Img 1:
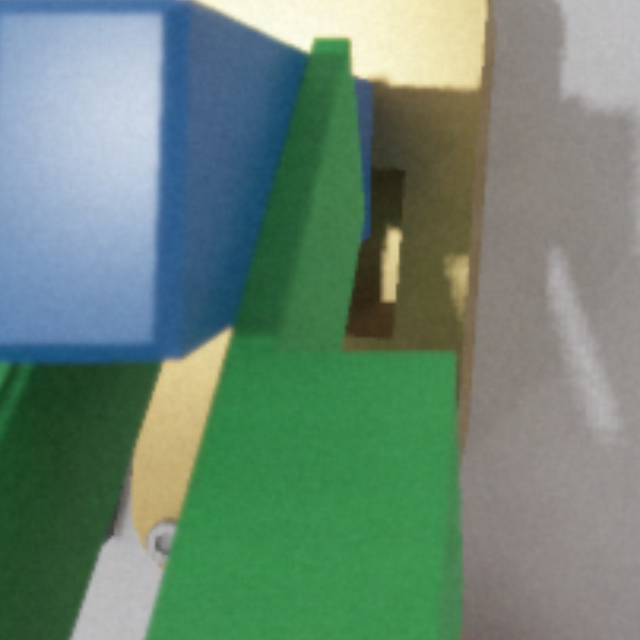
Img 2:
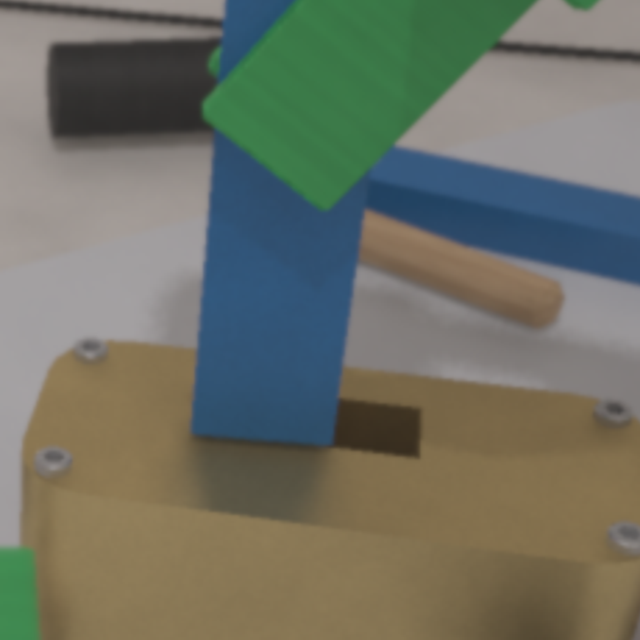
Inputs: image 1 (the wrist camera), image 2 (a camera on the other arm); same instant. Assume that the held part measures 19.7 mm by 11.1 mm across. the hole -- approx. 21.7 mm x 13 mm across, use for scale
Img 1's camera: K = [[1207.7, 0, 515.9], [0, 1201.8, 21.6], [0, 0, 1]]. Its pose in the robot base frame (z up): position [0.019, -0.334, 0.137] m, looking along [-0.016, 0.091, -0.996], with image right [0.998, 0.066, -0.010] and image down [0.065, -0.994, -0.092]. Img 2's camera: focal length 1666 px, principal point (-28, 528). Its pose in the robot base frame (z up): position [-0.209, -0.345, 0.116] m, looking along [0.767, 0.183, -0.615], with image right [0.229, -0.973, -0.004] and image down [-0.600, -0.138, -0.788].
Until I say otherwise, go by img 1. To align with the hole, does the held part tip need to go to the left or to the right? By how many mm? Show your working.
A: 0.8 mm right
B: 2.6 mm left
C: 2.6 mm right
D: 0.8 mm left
Tip at (329, 158), hole at (348, 250)
Gap along the axis ≈ 0.3 mm
Pushed straight in, it lands at (329, 158)
Its miss has a component of 20.2 px to the left
Scale that way ≈ 7.73 px/mm
Offset = 20.2 / 7.73 = 2.6 mm
Final answer: C

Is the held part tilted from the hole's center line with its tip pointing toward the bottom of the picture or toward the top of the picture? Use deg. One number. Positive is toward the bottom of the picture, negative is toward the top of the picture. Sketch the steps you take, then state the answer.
Tip at (329, 158)
50 mm back along its center line: (246, 164)
If it were straight, that would be at (236, 170)
The difference has a component of 6.2 px toward the top of the picture
At about 11.36 px/mm, that's 6.2 / 11.36 = 0.5 mm
Its rear end leans asin(0.5 / 50) = 1° that way, so its tip points toward the bottom of the picture
Final answer: 1

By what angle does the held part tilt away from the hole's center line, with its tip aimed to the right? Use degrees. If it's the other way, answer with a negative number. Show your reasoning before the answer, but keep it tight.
Tip at (329, 158)
50 mm back along its center line: (246, 164)
If it were straight, that would be at (236, 170)
The difference has a component of 10.2 px to the right
At about 11.31 px/mm, that's 10.2 / 11.31 = 0.9 mm
Its rear end leans asin(0.9 / 50) = 1° that way, so its tip points to the left
Final answer: -1

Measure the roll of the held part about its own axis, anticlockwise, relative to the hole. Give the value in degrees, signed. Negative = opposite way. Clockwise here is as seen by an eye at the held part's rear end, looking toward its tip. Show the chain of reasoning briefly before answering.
Across its tip, its midline runs from (328, 226) to (330, 91)
Matched to the hole, that would run from (323, 225) to (334, 91)
So it's rolled about 4° anticlockwise
Final answer: 4

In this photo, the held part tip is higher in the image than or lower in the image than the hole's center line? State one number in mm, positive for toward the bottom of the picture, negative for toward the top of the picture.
-11.9

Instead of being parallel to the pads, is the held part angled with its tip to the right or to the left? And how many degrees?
0°

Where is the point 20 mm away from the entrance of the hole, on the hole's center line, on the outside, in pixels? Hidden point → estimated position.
(322, 267)

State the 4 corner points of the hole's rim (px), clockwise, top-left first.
(305, 163), (405, 169), (392, 339), (291, 332)

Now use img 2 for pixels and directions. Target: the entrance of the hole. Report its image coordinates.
(344, 423)

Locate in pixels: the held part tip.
(260, 424)

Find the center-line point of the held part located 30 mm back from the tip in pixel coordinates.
(281, 235)

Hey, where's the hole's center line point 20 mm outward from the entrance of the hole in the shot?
(363, 302)

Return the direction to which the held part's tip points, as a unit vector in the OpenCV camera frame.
[0.01, 0.80, 0.60]

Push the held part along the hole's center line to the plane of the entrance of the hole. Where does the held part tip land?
(260, 426)

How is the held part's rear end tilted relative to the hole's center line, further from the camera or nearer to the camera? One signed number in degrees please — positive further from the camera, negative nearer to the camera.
1

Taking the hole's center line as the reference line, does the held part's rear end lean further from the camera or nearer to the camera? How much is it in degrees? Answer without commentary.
further, 1°
